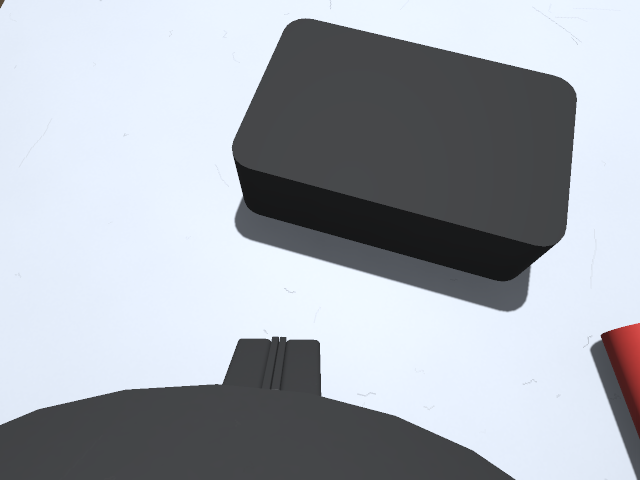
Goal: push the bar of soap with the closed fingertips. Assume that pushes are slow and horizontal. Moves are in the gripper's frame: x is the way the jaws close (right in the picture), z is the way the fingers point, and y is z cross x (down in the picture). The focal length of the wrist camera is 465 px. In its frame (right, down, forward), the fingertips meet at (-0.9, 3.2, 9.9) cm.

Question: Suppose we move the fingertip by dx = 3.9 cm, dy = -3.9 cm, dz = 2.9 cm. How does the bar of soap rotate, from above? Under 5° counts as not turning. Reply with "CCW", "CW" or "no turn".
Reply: CCW

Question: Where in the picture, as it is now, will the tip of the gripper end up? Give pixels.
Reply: (441, 194)
